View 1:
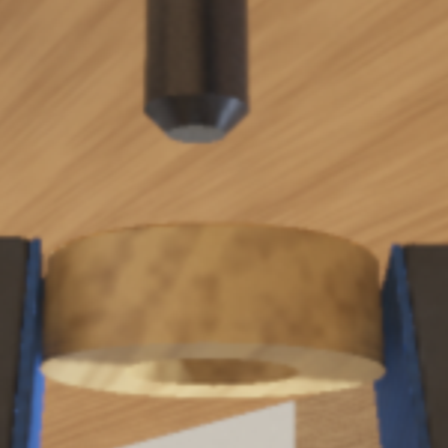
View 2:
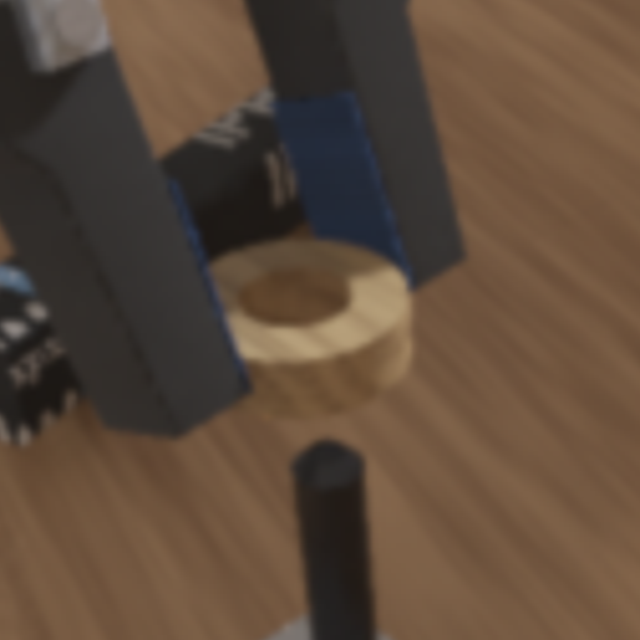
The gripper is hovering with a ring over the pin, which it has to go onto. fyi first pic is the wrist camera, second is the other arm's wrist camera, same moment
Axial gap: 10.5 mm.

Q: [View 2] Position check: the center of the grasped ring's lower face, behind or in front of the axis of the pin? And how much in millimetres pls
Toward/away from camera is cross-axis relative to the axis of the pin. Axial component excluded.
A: behind, 3 mm
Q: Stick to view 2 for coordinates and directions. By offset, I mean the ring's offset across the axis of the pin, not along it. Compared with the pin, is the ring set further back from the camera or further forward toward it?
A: Further back
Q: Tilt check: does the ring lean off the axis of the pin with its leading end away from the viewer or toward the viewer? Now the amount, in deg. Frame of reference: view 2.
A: 0°
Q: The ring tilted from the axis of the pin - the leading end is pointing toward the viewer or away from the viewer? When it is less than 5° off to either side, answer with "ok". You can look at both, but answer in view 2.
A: ok
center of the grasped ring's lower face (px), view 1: x=212, y=262
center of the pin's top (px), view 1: x=196, y=135
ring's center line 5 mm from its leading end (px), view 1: x=212, y=335
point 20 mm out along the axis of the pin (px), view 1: x=195, y=411
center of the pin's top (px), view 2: x=326, y=451
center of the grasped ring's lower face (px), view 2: x=301, y=356
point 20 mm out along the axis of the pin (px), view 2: x=311, y=295
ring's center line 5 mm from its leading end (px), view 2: x=297, y=317
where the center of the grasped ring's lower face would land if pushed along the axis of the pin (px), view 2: x=309, y=434
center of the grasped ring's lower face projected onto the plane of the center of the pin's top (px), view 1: x=211, y=120
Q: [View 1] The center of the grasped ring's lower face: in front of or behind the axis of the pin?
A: in front
